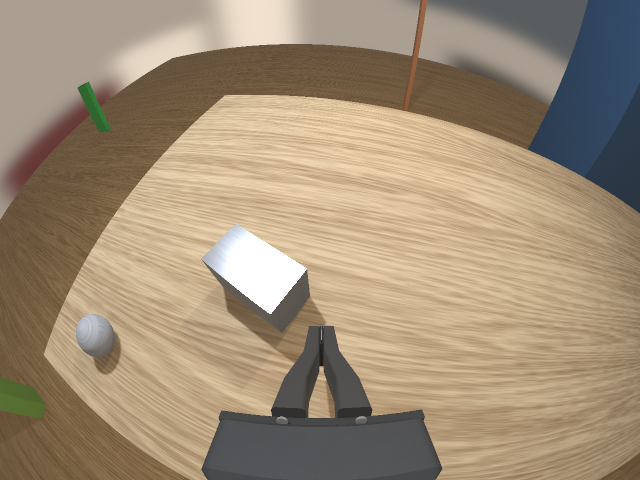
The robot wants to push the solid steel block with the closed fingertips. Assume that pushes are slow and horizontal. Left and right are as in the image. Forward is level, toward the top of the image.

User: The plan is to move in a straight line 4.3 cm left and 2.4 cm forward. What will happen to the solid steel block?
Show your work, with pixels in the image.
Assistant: The push goes from (321, 337) to (265, 306).
In the image, it goes mostly left.
The center of mass is at (258, 279). Projected to the push's height, it's at (252, 267).
The push's line passes below the center of mass.
Pushing left, below the center of mass, turns it clockwise.
Answer: It slides, and turns clockwise by about 10° (seen from above).
